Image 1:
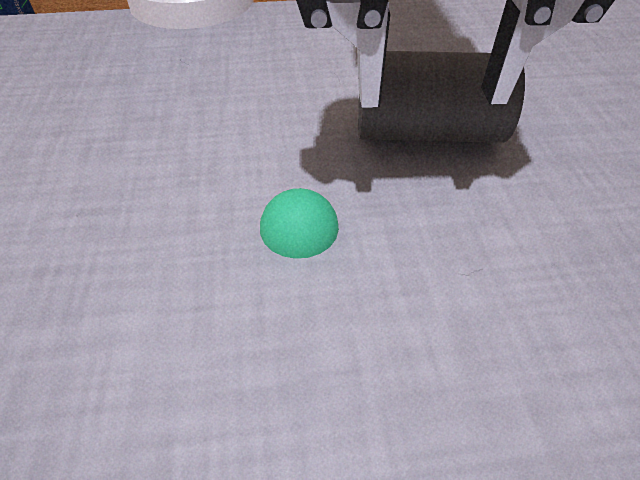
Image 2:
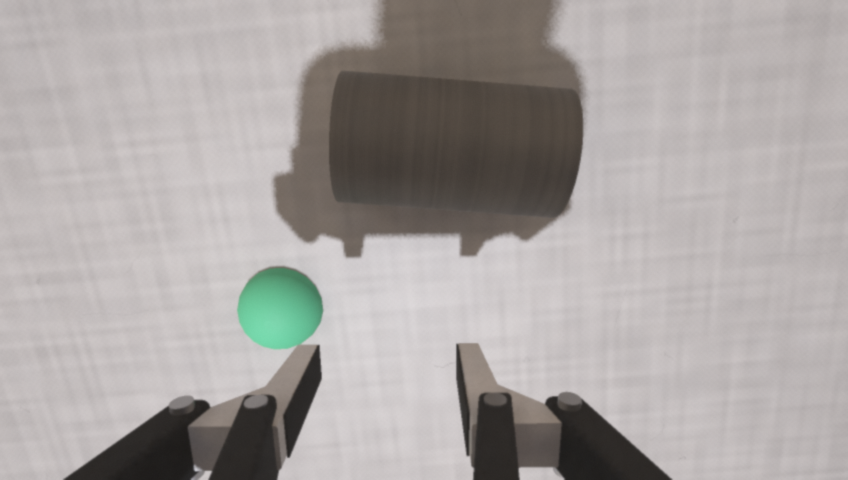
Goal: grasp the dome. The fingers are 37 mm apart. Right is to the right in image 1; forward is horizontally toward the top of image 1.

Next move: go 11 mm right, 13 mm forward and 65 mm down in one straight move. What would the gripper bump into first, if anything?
The table
